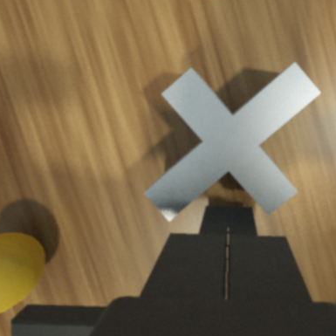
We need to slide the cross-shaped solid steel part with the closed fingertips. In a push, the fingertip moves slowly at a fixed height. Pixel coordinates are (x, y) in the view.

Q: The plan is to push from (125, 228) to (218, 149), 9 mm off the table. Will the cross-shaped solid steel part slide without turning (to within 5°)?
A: Yes.
